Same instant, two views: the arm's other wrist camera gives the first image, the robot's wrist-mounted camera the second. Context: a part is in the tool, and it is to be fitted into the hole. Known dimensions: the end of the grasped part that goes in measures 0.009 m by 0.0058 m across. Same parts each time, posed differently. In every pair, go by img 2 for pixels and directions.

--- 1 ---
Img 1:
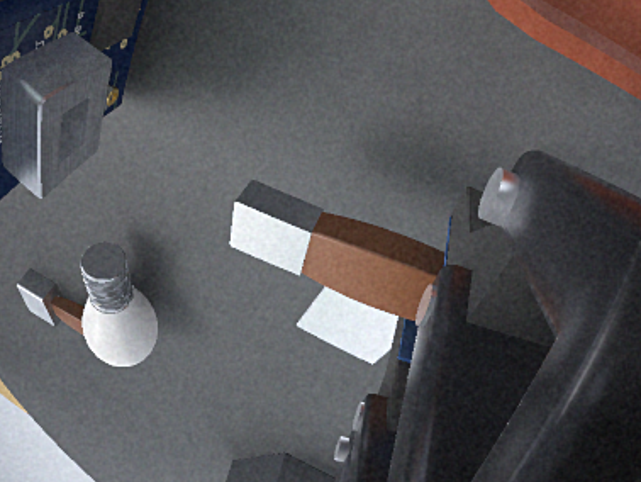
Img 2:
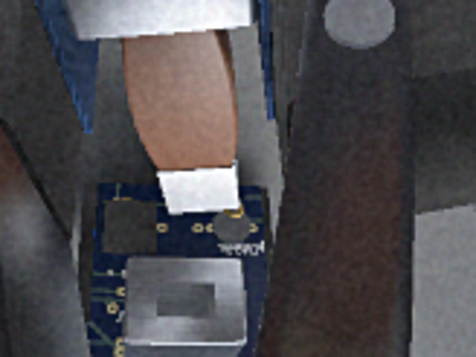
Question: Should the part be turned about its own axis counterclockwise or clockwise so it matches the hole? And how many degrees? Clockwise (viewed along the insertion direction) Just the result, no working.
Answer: 0°

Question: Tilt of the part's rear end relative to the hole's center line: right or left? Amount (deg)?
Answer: left, 11°

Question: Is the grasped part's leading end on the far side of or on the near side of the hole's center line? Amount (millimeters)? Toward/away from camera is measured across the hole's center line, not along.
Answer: far side, 5.0 mm

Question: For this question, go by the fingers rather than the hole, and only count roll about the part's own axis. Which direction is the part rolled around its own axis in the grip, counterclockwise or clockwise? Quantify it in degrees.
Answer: 0°

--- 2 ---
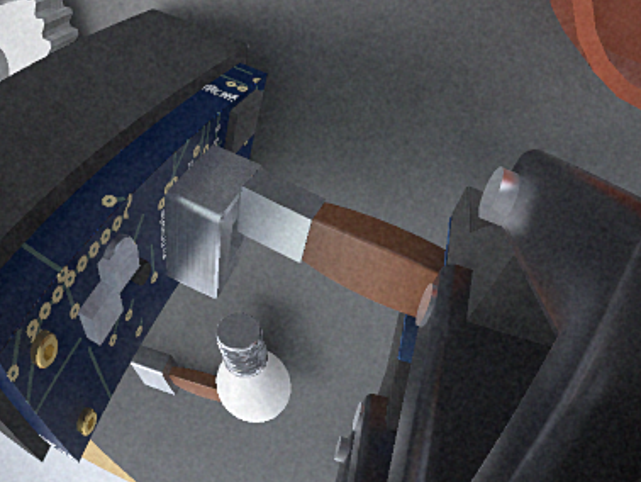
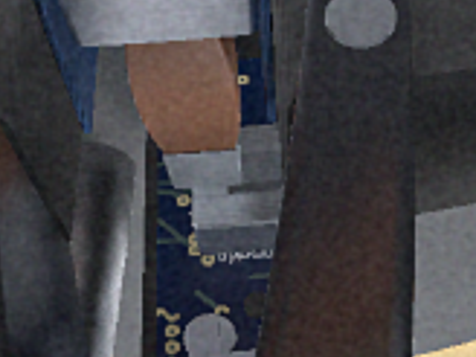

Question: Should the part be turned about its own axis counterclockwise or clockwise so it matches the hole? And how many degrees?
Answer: counterclockwise, 1°

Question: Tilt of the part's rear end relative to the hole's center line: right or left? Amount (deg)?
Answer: left, 1°

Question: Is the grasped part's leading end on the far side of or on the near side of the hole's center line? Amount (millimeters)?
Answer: far side, 1.2 mm

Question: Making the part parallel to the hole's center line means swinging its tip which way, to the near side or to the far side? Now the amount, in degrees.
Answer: near side, 6°

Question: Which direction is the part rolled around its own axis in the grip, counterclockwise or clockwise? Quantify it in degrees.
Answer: clockwise, 1°
